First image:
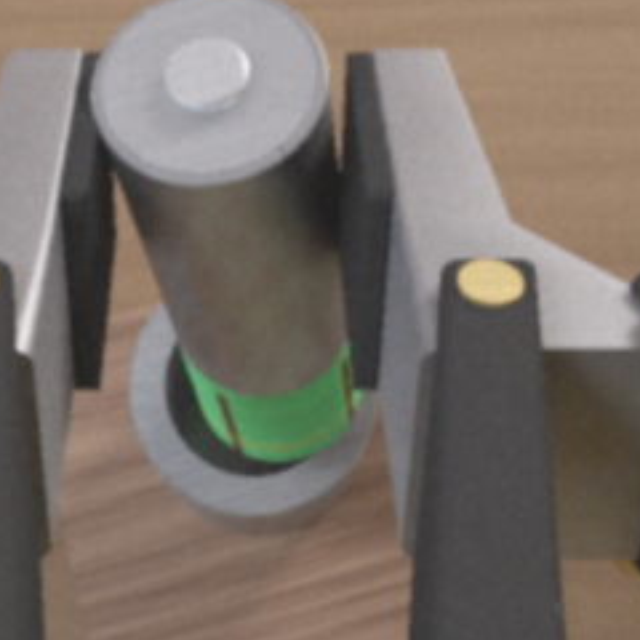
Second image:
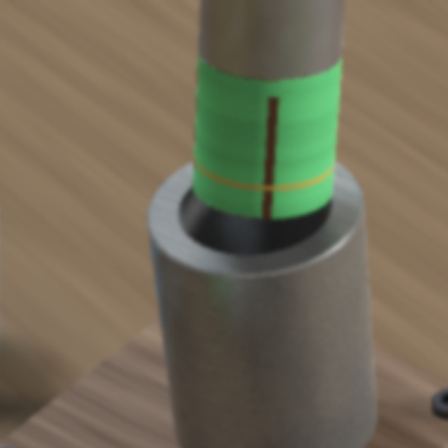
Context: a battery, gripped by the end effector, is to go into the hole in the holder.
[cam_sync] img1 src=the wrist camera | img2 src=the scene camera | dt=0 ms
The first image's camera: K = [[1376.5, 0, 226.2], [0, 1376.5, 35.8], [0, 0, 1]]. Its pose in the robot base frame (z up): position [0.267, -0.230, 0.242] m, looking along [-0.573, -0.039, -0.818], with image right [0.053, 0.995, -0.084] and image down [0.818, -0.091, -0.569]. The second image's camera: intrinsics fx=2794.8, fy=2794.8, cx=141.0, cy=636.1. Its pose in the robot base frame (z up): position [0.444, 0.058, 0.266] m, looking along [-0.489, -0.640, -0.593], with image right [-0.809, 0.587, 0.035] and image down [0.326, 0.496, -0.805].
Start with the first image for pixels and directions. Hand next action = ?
Tilt the battery's tail end 5 degrees right and 13 degrees toward the bottom of the picture, pivoting on its leading end. Shift the battery 3.5 mm left. Then guide it straight in.
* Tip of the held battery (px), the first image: (280, 381)
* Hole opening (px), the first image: (253, 383)
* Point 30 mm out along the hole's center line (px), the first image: (249, 341)
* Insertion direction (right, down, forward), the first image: [0.03, 0.39, 0.92]
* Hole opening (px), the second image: (254, 207)
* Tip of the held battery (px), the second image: (262, 189)
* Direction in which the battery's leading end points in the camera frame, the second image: [-0.03, 0.83, 0.56]
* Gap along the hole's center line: 5.6 mm
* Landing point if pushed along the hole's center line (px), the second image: (265, 219)
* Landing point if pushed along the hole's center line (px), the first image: (280, 387)
